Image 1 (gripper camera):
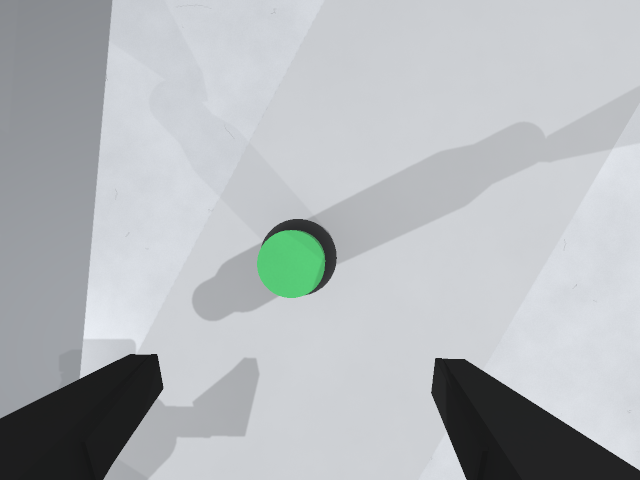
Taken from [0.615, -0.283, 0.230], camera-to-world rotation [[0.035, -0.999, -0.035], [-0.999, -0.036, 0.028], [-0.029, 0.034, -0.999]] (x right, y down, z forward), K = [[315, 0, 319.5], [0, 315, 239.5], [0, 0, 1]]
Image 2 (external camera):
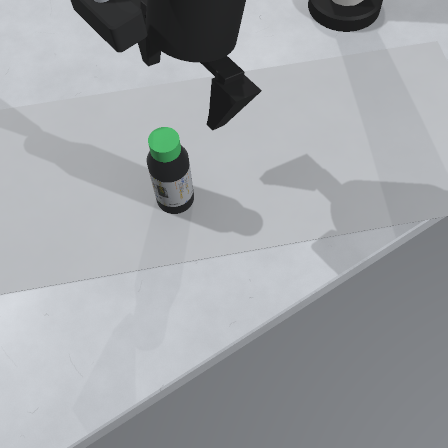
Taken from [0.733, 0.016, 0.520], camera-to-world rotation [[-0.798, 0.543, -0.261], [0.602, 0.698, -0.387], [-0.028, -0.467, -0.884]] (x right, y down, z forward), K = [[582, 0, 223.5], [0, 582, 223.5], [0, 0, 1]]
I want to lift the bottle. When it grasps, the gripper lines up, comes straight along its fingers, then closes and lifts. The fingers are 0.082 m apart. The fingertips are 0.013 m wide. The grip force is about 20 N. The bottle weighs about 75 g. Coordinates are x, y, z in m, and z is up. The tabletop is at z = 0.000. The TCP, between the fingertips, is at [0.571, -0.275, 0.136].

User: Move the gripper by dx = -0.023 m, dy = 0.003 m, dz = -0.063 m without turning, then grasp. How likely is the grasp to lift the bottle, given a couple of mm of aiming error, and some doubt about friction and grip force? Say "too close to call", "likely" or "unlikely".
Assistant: unlikely

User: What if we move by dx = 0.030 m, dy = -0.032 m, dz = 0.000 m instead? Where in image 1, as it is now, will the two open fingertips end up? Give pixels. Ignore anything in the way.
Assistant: [267, 277] and [547, 279]

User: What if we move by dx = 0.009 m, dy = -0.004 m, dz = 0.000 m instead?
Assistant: [174, 342] and [447, 346]
